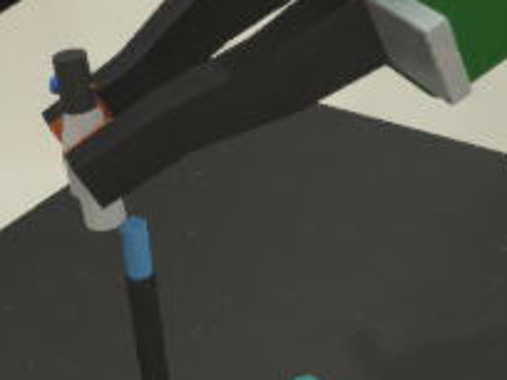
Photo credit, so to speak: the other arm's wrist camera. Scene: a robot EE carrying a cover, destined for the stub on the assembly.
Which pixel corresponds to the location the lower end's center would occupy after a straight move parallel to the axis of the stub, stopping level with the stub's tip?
(106, 222)

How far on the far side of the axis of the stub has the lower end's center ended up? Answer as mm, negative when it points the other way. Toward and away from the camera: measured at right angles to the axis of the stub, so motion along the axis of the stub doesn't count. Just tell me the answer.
2.2

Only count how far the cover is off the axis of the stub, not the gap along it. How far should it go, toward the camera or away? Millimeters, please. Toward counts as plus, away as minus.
+2.2 mm

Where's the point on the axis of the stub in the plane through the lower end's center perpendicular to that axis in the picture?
(132, 220)

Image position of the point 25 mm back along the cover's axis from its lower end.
(89, 146)

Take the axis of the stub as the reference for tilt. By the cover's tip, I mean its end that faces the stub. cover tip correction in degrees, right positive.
-3

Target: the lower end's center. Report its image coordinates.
(106, 220)

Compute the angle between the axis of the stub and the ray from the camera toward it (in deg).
55

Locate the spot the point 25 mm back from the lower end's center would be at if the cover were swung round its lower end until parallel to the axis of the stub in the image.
(94, 148)
